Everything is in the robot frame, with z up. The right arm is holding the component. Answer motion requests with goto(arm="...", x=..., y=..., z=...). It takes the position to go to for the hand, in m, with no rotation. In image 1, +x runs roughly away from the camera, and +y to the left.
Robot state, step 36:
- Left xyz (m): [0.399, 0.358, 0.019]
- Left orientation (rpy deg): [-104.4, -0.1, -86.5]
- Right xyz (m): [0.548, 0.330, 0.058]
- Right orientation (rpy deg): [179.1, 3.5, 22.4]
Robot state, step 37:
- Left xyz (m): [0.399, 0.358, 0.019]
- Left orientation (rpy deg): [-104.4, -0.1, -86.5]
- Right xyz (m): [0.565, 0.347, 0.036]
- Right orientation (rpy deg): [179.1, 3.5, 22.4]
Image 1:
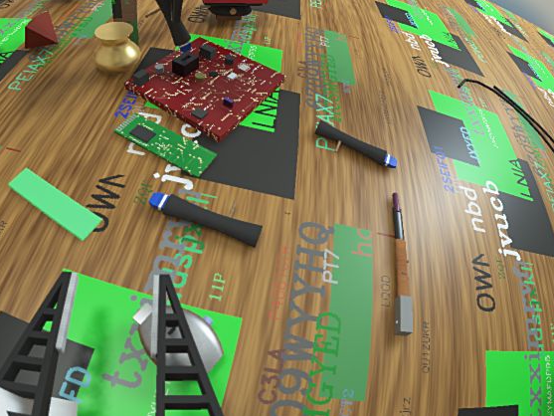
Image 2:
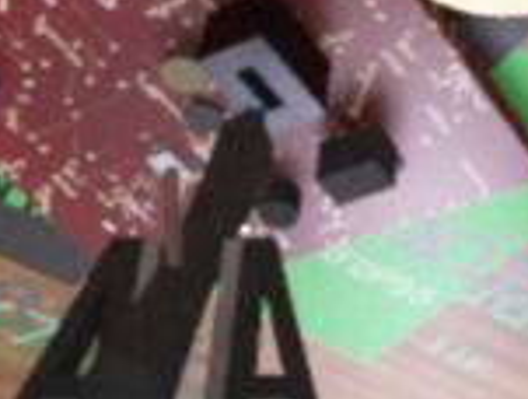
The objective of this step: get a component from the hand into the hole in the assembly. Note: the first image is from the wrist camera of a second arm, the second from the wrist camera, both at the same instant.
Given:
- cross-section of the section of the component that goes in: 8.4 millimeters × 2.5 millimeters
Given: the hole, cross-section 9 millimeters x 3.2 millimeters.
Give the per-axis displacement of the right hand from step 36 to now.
[0.017, 0.017, -0.022]
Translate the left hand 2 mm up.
goto(arm="left", x=0.399, y=0.358, z=0.021)
